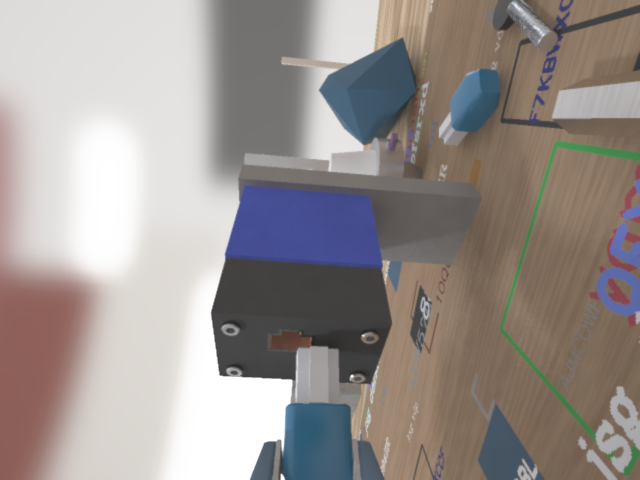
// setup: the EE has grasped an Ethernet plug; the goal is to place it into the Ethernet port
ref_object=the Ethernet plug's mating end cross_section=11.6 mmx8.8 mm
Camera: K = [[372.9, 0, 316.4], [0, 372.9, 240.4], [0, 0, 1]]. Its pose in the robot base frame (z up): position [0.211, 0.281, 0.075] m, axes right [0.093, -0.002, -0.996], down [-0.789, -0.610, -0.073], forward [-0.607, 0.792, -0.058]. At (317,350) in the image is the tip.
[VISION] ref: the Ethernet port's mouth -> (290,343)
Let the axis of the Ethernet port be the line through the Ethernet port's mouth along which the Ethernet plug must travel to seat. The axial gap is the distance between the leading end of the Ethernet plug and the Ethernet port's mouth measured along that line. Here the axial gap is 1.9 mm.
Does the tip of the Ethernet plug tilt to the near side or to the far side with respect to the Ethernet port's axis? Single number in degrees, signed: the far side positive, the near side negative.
-21
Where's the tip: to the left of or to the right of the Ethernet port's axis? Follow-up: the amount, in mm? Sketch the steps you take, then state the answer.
Tip at (317,350), Ethernet port at (290,343)
Gap along the axis ≈ 1.9 mm
Pushed straight in, it lands at (317,345)
Its miss has a component of 26.6 px right
Scale that way ≈ 3.35 px/mm
Offset = 26.6 / 3.35 = 7.9 mm
Final answer: 7.9 mm right
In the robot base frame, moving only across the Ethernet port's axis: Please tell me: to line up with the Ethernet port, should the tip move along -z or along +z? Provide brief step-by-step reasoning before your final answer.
Move right ≈ -7.9 mm, along [0.05, 0.00, -1.00]
Move to the far side ≈ -0.5 mm, along [-1.00, 0.04, -0.05]
z: -7.9 × -1.0 + -0.5 × -0.05 = 7.9 mm
Final answer: +z
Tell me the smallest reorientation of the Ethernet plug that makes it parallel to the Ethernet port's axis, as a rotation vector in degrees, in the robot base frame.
[-2, 0, 21]
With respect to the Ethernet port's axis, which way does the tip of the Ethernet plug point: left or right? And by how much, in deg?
1° left
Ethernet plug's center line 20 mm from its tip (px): (316,425)
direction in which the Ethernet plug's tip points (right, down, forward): [0.00, -0.87, 0.49]
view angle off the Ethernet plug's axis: 77°
